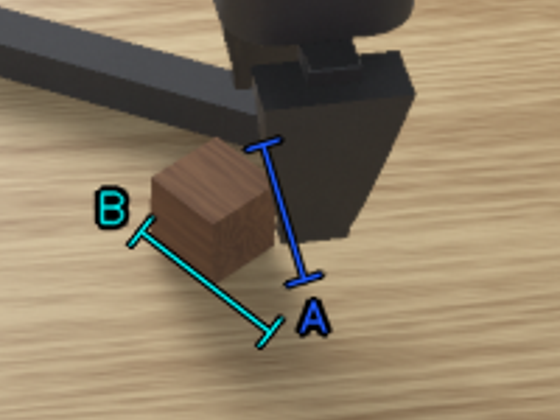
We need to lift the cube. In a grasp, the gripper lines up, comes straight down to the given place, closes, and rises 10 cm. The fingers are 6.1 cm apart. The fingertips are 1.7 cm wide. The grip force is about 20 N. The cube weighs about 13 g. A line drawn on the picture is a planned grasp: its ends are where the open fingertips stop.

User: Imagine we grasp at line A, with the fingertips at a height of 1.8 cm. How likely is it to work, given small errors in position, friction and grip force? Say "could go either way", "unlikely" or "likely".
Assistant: unlikely
